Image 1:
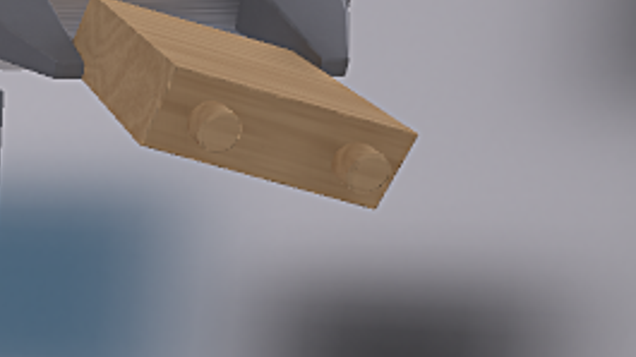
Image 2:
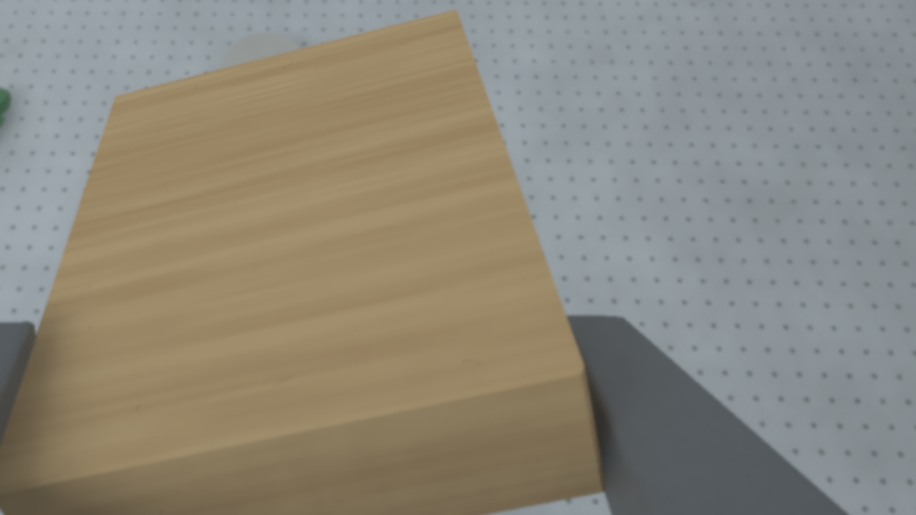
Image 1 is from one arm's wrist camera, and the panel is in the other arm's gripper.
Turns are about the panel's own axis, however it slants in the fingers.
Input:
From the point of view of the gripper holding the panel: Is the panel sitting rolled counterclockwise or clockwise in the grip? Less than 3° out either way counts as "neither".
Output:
counterclockwise

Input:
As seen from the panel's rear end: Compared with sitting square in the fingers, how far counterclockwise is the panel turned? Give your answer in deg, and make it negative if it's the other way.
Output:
16

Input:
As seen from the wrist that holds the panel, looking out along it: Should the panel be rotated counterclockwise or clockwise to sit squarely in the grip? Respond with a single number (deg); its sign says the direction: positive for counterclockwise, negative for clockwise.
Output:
-16

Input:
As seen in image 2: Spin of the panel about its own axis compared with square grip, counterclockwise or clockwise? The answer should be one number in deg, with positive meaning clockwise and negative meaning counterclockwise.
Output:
-16

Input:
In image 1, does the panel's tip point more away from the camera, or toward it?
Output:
toward
